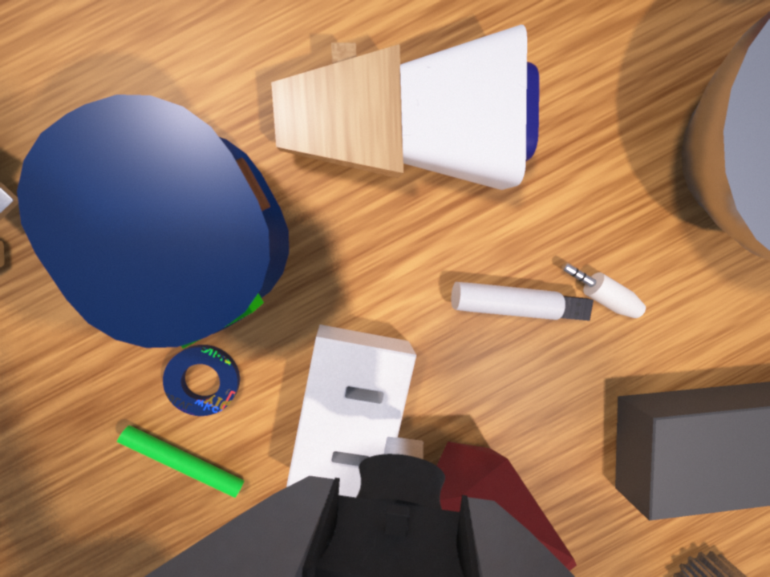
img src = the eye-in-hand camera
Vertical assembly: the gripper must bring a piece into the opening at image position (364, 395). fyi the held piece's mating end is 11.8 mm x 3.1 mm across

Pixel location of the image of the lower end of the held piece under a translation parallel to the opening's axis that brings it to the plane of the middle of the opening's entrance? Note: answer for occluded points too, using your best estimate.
[400, 426]

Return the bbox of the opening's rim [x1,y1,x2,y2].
[345, 387, 383, 404]

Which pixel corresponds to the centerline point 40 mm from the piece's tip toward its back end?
[395, 537]

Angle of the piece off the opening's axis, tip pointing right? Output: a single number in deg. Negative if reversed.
10.9

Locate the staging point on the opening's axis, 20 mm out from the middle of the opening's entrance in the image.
[367, 423]

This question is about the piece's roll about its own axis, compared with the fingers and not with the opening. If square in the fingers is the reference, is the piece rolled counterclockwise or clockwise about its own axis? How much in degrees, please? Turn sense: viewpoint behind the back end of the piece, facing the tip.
0.0 deg

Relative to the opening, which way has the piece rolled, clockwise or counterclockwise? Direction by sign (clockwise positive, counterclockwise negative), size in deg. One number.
-7.4

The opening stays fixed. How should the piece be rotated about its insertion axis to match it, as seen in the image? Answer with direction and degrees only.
clockwise 7.4 degrees

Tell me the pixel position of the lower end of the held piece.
[404, 442]

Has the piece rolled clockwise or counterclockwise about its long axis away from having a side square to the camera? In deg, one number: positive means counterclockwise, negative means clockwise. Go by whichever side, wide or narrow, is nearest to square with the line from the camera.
0.0

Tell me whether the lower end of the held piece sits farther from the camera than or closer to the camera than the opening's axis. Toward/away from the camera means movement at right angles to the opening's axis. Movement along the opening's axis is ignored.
farther

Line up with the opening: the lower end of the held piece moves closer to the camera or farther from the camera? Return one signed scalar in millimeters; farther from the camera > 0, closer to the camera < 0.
-13.6
